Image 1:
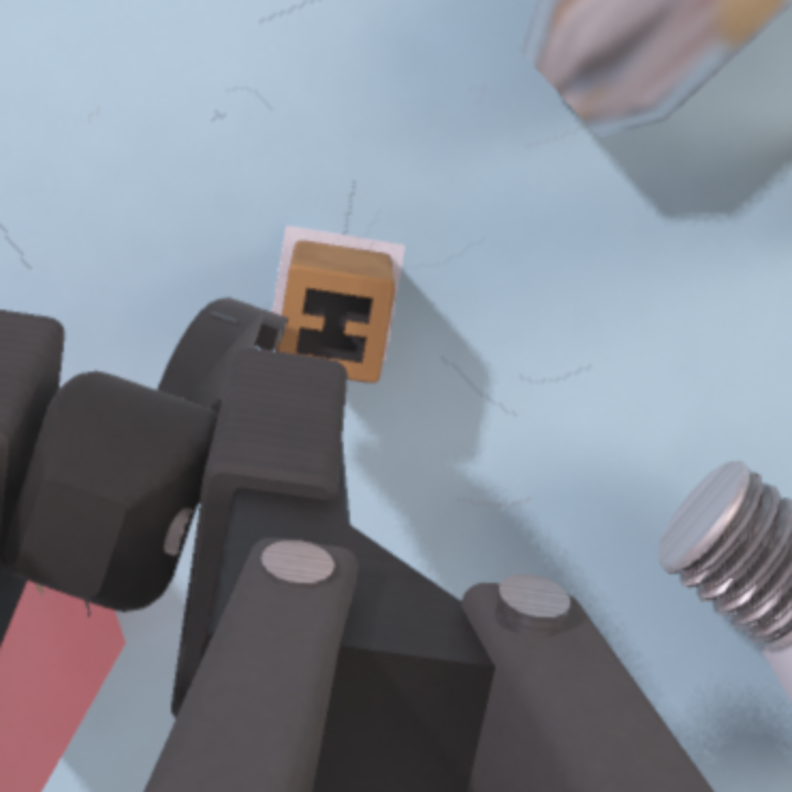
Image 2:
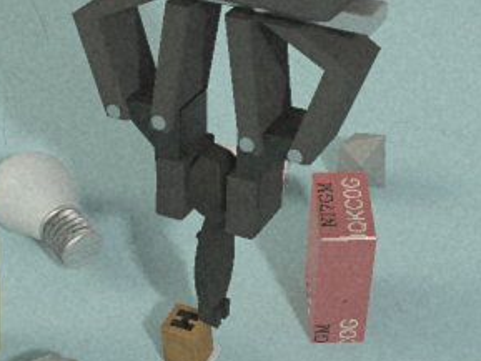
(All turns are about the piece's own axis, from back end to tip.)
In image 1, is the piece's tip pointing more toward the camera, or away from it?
Away
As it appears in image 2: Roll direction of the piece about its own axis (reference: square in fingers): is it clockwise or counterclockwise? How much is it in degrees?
Clockwise, 9°
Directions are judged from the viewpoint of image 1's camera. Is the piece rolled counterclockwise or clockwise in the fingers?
Clockwise
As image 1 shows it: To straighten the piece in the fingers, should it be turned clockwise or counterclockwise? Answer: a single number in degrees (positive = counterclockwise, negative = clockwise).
9
